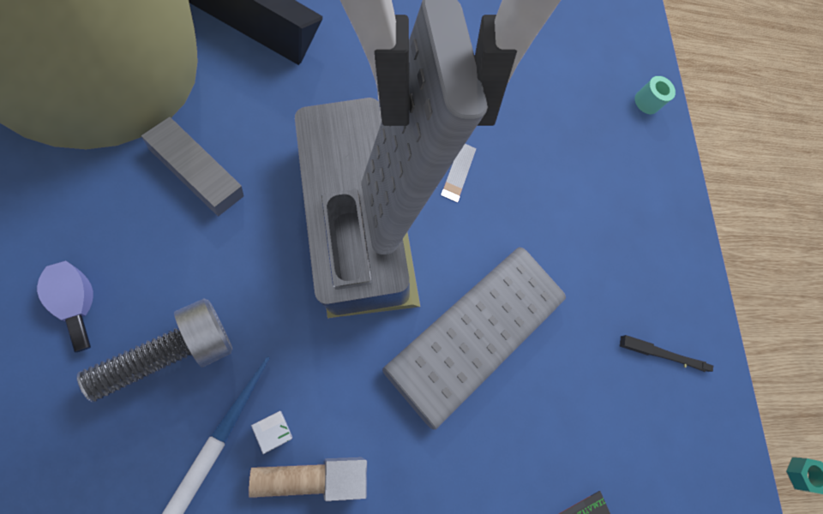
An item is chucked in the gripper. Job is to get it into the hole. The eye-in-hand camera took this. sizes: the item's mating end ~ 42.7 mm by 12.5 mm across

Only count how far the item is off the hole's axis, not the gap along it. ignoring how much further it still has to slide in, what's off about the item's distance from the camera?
it's too far

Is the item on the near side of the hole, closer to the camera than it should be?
No

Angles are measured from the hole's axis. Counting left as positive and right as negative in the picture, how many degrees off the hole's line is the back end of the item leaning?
-15°

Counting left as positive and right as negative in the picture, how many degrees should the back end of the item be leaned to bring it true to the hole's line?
15°

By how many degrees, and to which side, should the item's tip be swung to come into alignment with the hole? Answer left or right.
15 degrees, right

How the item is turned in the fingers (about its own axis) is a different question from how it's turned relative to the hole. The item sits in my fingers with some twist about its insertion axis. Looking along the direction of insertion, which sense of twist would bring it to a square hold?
Clockwise

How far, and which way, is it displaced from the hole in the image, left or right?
19 mm right
